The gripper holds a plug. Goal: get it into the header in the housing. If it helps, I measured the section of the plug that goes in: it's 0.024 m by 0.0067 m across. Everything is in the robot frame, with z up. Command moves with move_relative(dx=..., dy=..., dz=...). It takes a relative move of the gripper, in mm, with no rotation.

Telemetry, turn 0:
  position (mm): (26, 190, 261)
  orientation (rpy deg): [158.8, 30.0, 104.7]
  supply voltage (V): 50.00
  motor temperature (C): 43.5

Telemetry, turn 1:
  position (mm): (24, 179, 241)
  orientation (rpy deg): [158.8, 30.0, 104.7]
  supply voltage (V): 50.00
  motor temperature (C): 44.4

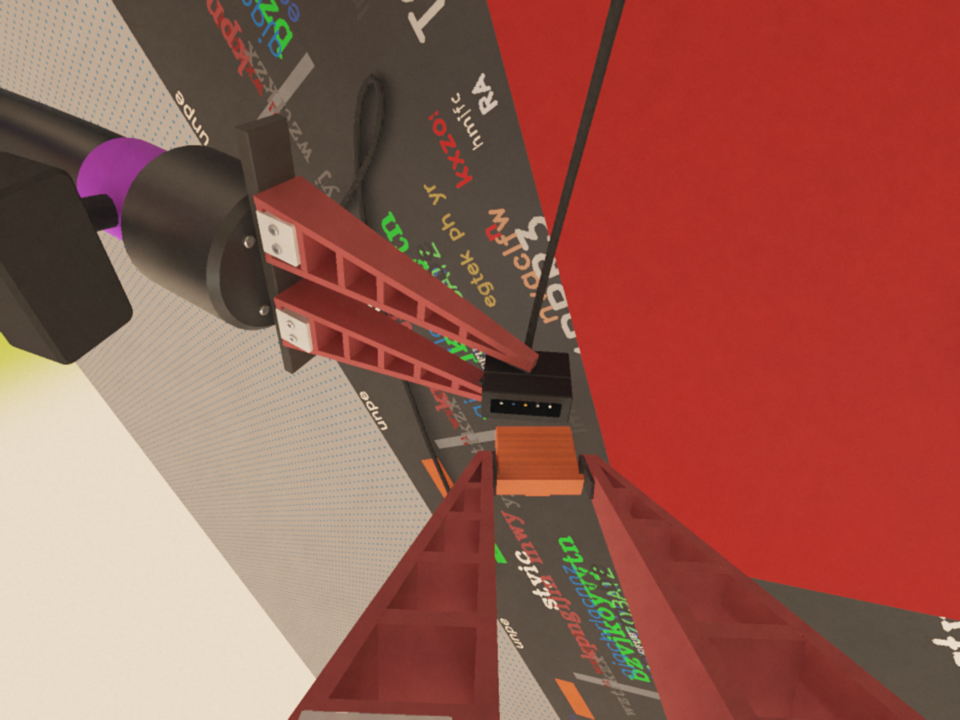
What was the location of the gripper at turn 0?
(26, 190, 261)

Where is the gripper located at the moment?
(24, 179, 241)

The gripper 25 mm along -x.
move_relative(dx=-25, dy=0, dz=0)
